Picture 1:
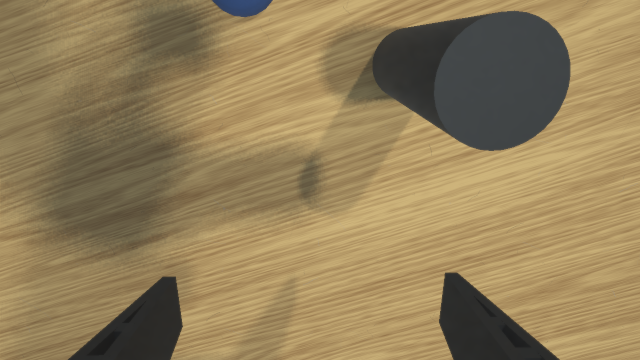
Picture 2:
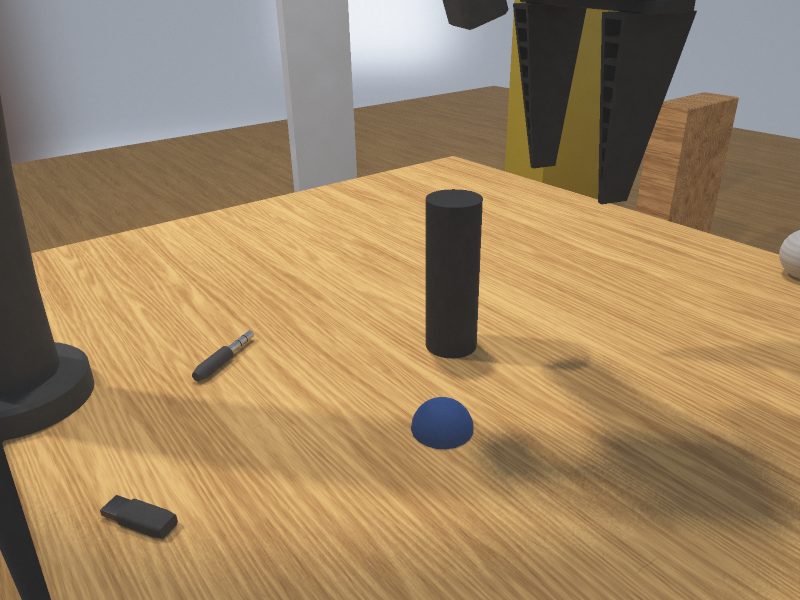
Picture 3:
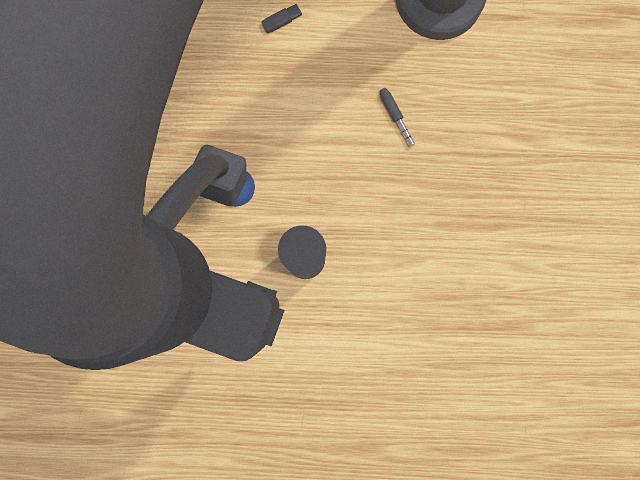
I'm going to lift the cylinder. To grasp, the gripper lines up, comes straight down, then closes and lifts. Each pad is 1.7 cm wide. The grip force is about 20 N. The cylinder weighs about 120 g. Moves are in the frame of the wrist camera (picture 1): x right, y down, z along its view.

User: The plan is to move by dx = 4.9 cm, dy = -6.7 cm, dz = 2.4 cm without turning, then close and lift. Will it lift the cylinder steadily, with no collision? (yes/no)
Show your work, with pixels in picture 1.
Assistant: Open fingertips: (348, 82) and (562, 82)
Their height above the table: 9.3 cm
Way in: clear.
The fingers overlap it by 2.4 cm from their tips.
Width at the pads: 3.9 cm
Once gripped, the pads press on it head-on.
Weight: about 120 g
Center of mass: (438, 71), 0.2 cm horizontally from the middle of where it's gripped
The pads can hold that.
Answer: yes

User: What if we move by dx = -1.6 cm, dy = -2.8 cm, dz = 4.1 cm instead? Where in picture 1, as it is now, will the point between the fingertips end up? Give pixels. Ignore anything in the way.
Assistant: (271, 195)

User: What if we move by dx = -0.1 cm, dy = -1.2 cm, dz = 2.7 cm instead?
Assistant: (311, 243)

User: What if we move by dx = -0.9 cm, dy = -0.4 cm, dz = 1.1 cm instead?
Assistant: (283, 277)

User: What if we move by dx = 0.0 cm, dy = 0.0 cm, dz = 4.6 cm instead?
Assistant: (314, 264)

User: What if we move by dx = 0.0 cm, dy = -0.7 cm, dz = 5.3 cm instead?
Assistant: (314, 244)

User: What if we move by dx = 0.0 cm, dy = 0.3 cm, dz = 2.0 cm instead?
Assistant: (312, 291)

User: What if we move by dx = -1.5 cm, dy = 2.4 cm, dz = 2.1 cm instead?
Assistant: (269, 353)
